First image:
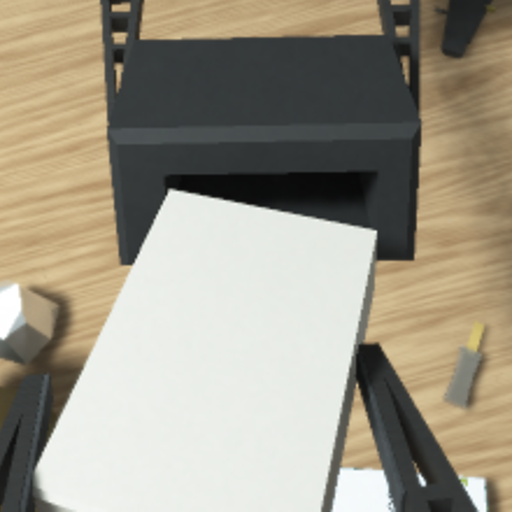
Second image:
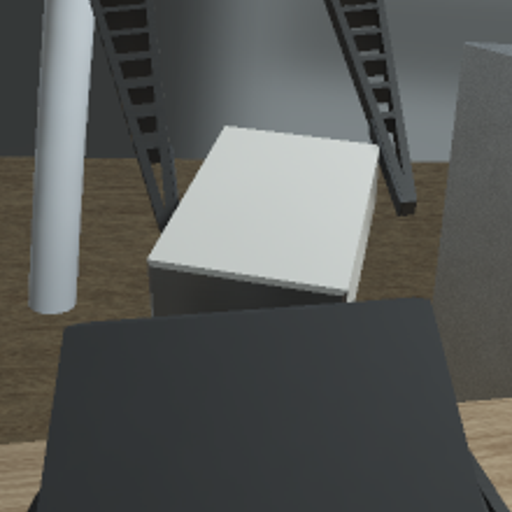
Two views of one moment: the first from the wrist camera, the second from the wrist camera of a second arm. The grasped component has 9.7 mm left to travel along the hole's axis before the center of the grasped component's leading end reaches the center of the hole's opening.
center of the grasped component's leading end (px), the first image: [272, 234]
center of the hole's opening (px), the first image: [271, 214]
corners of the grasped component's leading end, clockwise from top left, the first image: [175, 190], [372, 229], [370, 280], [183, 239]
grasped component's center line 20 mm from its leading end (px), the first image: [241, 329]
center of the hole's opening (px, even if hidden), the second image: [246, 363]
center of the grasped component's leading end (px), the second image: [244, 310]
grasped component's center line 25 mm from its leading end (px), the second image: [274, 233]
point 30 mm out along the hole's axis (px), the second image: [240, 237]
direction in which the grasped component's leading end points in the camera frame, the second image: [-0.19, 0.44, -0.88]
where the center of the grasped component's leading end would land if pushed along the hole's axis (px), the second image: [246, 355]
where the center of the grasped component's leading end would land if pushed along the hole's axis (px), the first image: [271, 203]

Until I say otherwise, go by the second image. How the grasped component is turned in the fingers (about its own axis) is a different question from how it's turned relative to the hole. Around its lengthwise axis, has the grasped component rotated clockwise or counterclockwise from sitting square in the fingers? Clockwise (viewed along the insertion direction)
counterclockwise

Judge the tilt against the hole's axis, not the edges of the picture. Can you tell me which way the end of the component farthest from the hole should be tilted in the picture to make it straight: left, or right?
Left

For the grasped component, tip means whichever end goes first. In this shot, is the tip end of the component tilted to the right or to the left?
It's tilted to the left.

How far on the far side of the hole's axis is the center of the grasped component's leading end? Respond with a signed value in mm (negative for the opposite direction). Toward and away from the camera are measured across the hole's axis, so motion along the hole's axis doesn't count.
-2.7

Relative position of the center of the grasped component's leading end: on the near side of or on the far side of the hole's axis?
near side

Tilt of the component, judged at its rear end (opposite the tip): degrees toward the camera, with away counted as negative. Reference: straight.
-14°

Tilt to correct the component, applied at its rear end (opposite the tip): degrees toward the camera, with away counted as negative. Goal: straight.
14°
